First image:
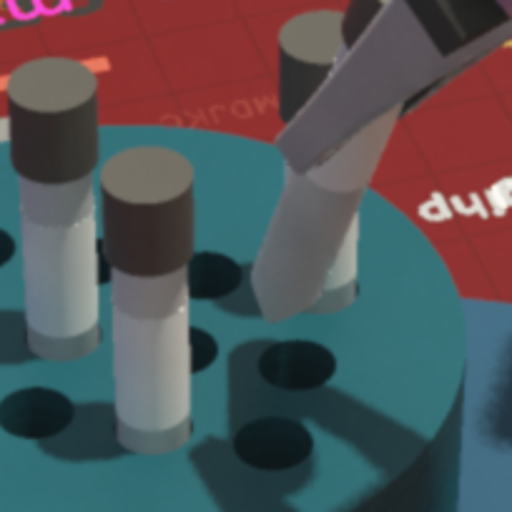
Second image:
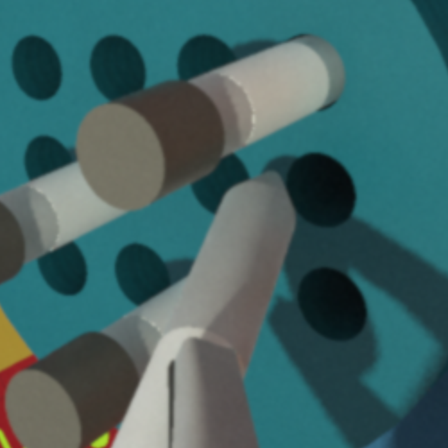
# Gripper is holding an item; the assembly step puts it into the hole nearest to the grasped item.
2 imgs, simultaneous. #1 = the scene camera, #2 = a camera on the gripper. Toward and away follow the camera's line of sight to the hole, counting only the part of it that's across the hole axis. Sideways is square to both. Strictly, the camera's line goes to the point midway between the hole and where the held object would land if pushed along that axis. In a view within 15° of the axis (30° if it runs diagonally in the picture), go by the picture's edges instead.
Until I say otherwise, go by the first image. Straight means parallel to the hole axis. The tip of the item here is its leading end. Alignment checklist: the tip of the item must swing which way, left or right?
right
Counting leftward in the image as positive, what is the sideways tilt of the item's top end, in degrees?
-12.5°
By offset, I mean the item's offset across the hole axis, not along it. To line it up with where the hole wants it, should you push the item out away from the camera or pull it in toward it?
Pull in
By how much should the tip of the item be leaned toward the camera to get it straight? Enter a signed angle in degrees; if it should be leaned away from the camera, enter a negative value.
18.0°
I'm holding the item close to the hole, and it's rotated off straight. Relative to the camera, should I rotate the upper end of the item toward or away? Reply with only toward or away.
away
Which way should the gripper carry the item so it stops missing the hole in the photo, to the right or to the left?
It should carry it to the right.
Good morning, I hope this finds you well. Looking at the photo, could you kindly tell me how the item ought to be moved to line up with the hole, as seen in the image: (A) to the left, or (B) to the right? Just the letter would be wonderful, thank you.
B
